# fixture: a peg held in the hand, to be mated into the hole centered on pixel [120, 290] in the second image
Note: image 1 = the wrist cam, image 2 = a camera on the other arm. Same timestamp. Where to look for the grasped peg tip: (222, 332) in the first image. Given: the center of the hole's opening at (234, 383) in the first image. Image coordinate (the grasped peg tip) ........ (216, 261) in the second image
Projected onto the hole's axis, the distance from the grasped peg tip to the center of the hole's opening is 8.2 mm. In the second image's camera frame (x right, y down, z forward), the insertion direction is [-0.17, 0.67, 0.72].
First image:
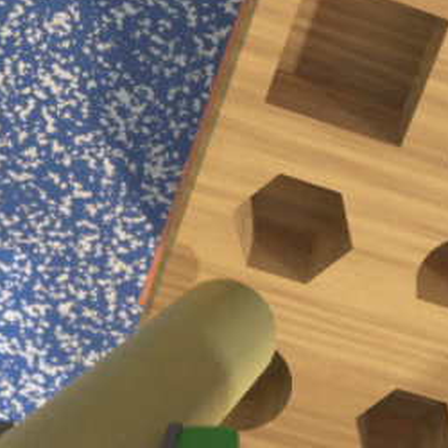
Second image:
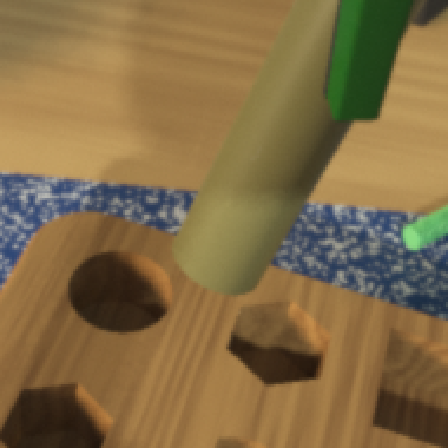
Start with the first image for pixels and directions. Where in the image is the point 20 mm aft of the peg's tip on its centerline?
(163, 390)
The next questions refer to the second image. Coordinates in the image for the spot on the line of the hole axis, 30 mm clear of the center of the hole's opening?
(138, 147)
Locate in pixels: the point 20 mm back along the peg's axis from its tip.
(273, 156)
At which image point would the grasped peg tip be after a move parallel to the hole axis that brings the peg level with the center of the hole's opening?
(208, 295)
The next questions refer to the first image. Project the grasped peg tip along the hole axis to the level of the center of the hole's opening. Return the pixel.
(232, 298)
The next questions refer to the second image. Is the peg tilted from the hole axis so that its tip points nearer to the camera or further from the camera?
nearer
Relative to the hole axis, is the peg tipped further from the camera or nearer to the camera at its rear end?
further
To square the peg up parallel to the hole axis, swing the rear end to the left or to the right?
left
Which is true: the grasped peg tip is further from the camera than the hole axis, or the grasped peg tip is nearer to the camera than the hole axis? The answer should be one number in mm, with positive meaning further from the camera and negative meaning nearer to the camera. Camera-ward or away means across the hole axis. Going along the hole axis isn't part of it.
+2
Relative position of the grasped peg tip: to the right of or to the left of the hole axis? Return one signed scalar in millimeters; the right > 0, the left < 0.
+13
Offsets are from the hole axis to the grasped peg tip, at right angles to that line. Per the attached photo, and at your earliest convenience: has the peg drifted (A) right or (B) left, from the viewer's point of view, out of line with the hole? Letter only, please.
A
